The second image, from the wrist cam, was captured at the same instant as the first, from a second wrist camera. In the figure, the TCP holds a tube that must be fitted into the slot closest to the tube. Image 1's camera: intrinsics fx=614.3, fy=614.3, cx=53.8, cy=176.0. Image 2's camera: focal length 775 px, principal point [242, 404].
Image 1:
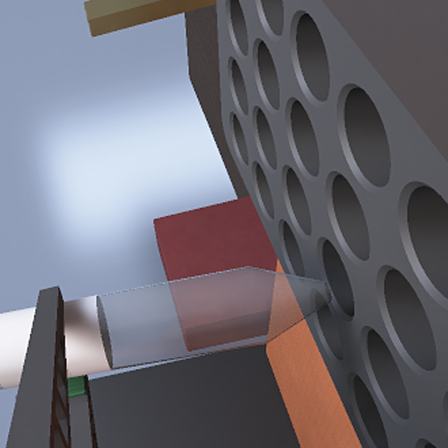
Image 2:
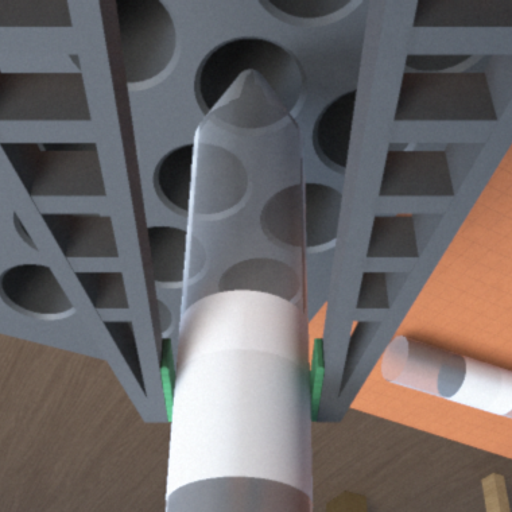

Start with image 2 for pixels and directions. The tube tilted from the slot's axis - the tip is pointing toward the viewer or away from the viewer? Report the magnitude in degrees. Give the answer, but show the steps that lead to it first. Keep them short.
If it were straight, the tube would be seen about 35° from end-on
It's seen about 38° from end-on
Its back end leans 38 - 35 = 3° away from the viewer, so its tip points toward the viewer
Answer: toward, 3°
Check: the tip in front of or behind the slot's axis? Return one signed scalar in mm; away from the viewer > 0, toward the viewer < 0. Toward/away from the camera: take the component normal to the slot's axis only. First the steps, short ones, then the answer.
Image 2: tip at [250, 80], slot at [250, 89]
Image 1: tip at [328, 291], slot at [334, 278]
Let g be the gap along the axis, d the offset away from image 2's camera, and s the offset to the right in image 2
s ≈ 0.0 mm
In image 2 it looks -1.6 mm out along the axis: 0.57 g + 0.82 d = -1.6
In image 1 it looks 2.6 mm out along the axis: 0.96 g + 0.22 d + 0.17 s = 2.6
Solving: g = 3.8 mm, d = -4.6 mm
Answer: -4.6
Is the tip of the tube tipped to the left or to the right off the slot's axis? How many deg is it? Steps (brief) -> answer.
Tip at [250, 80]
50 mm back along its center line: [245, 267]
If it were straight, that would be at [247, 257]
The difference has a component of 1.1 px to the left
At about 5.69 px/mm, that's 1.1 / 5.69 = 0.2 mm
Its back end leans asin(0.2 / 50) = 0° that way
Answer: 0°
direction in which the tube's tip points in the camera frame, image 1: [0.97, -0.21, -0.14]
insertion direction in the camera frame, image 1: [0.97, -0.24, -0.09]
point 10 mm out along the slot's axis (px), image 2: [249, 118]
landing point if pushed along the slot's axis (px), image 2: [251, 69]
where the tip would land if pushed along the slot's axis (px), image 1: [341, 288]
